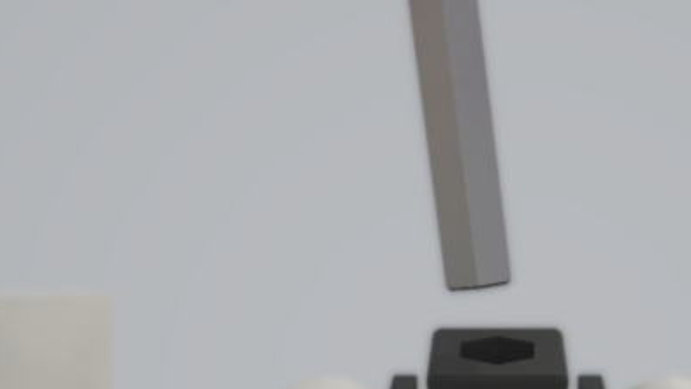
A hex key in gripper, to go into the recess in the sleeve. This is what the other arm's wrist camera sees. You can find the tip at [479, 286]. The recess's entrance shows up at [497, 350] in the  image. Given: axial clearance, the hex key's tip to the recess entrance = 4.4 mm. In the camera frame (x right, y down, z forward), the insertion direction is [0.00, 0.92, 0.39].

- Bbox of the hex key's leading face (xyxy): [446, 281, 512, 292]
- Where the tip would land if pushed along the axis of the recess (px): [480, 335]

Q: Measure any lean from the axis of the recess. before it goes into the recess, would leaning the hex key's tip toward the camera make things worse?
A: yes
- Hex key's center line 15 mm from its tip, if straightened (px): [478, 109]

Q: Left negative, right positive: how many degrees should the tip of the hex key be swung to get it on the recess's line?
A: -7.0°

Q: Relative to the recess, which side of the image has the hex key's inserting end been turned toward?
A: Right

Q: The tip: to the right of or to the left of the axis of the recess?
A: Left
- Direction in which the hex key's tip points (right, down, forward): [0.12, 0.97, 0.19]

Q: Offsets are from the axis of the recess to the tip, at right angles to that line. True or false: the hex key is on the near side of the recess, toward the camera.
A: False

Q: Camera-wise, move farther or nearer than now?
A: Nearer
